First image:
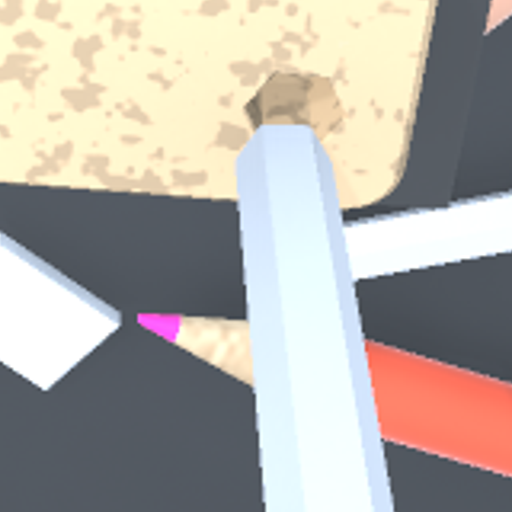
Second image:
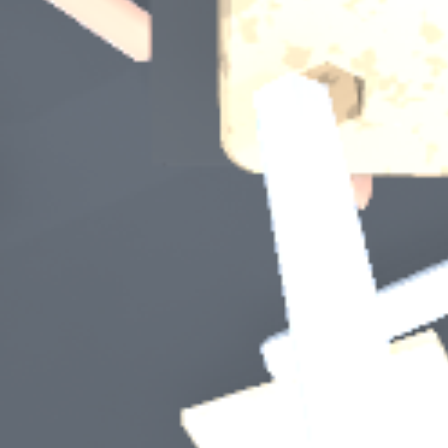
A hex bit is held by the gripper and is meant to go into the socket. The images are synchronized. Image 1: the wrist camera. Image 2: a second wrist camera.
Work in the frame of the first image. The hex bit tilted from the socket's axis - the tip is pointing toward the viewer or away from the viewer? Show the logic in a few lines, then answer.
If it were straight, the hex bit would be seen about 37° from end-on
It's seen about 34° from end-on
Its back end leans 37 - 34 = 3° toward the viewer, so its tip points away from the viewer
Answer: Away
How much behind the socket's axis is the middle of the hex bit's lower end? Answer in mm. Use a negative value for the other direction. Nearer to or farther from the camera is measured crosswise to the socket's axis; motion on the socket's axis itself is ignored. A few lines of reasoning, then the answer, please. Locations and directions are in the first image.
The first image: tip at (282, 157), socket at (295, 113)
The second image: tip at (290, 102), socket at (324, 99)
Let g be the gap along the axis, d the offset away from the first image's camera, and s the offset to the right in the first image
s ≈ -1.5 mm
In the first image it looks 3.6 mm out along the axis: 0.59 g + 0.81 d + 0.01 s = 3.6
In the second image it looks -3.4 mm across the axis (right is positive): -1.0 d + 0.06 s = -3.4
Solving: g = 1.6 mm, d = 3.3 mm
Answer: 3.3
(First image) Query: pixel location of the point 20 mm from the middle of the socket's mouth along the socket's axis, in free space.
(314, 270)
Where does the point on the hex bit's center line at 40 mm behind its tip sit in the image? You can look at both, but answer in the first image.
(329, 509)
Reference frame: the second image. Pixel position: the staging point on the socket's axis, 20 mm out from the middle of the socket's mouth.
(343, 235)
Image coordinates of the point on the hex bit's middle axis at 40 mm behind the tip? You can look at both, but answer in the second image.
(355, 424)
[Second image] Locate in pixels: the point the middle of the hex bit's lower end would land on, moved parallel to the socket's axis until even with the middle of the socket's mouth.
(289, 93)
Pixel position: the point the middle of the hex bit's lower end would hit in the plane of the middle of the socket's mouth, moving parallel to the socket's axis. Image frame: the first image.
(281, 146)
